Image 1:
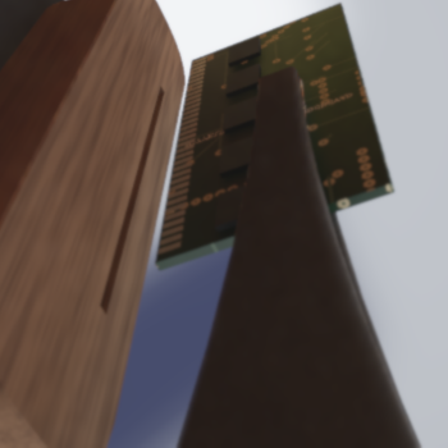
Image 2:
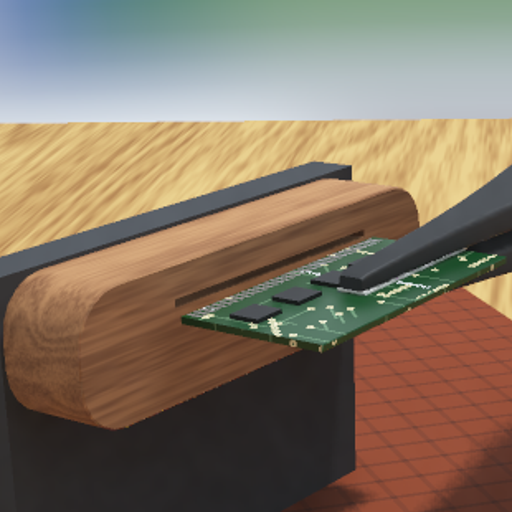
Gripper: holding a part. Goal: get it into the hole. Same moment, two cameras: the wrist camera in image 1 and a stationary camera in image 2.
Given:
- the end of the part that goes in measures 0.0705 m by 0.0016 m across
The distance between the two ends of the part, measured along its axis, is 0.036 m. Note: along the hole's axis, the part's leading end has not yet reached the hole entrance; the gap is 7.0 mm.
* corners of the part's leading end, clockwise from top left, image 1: (190, 62), (193, 68), (159, 265), (155, 257)
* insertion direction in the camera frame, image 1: [-0.92, 0.34, 0.18]
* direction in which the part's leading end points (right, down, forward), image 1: [-0.92, 0.34, 0.18]
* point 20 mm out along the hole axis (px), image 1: (242, 137)

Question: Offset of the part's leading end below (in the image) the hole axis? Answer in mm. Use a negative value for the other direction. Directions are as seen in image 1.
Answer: -3.0
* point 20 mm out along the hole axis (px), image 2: (348, 278)

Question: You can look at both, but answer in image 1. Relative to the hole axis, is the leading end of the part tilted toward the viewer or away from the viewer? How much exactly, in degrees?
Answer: 0°
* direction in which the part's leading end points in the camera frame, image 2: [-0.79, -0.22, 0.58]
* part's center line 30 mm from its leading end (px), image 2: (397, 297)
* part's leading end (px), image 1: (178, 142)

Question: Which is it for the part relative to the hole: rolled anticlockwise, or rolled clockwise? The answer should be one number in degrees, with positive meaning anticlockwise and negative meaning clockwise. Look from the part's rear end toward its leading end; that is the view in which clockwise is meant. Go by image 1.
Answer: 1
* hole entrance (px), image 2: (276, 266)

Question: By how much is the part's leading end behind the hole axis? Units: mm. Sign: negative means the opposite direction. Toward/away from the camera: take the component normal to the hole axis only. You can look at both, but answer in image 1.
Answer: 5.9
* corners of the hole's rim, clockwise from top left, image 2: (178, 298), (361, 230), (361, 237), (178, 307)
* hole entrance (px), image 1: (139, 174)
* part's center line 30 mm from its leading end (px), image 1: (329, 87)
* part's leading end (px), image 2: (283, 277)
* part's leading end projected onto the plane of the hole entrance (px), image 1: (144, 155)
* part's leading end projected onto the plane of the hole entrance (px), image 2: (258, 273)
